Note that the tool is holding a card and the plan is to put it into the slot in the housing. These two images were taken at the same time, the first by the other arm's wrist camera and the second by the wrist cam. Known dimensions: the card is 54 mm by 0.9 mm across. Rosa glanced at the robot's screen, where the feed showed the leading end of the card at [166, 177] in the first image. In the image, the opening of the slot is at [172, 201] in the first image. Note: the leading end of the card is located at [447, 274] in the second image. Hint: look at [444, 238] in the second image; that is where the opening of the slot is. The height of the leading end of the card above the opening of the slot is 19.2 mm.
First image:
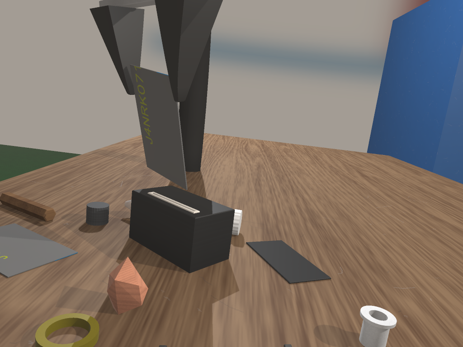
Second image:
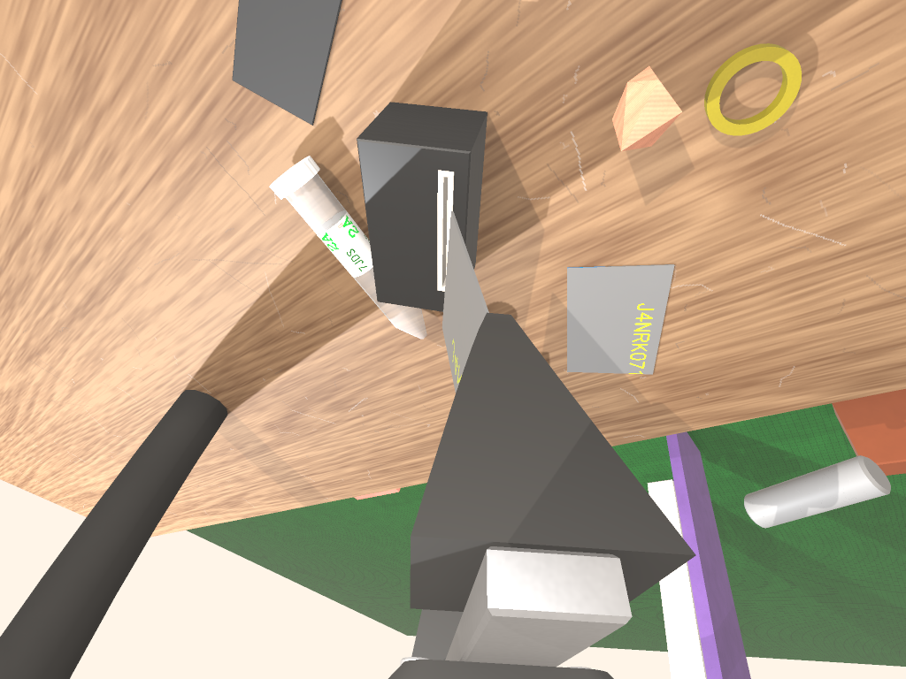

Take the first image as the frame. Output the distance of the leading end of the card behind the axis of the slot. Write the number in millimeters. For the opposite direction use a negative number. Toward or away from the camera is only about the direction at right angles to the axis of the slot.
-0.3

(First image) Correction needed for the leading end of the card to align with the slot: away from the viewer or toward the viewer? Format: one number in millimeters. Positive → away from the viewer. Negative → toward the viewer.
0.3

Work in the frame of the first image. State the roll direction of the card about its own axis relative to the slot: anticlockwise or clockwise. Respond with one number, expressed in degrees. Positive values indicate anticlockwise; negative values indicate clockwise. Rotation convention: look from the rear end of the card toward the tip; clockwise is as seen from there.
-2.7

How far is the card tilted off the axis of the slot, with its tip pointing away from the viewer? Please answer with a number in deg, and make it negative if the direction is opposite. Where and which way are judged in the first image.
17.3

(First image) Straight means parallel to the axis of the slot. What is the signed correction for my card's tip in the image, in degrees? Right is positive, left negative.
-10.8°

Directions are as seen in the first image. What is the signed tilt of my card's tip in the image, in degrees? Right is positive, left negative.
10.8°

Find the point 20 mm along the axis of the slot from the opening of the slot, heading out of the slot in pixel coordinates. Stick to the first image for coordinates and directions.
[174, 177]

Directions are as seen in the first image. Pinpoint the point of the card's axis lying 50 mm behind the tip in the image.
[157, 119]

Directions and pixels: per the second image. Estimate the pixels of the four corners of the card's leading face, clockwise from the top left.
[450, 214], [453, 214], [444, 324], [442, 324]

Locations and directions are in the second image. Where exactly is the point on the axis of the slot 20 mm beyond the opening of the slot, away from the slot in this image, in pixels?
[434, 265]

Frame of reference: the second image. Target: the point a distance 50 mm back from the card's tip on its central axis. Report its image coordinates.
[468, 355]

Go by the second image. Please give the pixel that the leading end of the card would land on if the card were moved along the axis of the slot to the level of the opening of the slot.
[456, 248]

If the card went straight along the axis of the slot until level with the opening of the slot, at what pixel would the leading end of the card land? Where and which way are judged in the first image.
[164, 200]

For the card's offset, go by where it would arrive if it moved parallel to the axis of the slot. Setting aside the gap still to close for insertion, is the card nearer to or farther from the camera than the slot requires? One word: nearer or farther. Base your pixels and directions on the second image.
farther
